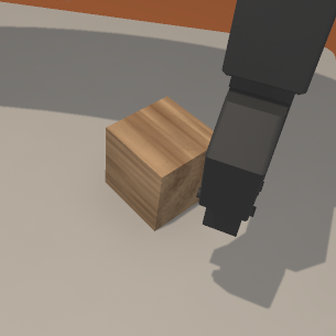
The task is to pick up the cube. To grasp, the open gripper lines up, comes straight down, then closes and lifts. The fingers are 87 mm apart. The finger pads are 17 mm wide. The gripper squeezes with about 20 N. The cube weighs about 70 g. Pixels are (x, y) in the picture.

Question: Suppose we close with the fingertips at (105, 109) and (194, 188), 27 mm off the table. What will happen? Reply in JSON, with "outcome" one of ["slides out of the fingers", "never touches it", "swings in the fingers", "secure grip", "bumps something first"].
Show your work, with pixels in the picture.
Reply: Way in: clear.
The fingers overlap it by 22 mm from their tips.
Width at the pads: 48 mm
Once gripped, the pads press on it head-on.
Weight: about 70 g
Center of mass: (161, 162), 1 mm horizontally from the middle of where it's gripped
The pads can hold that.
Answer: {"outcome": "secure grip"}
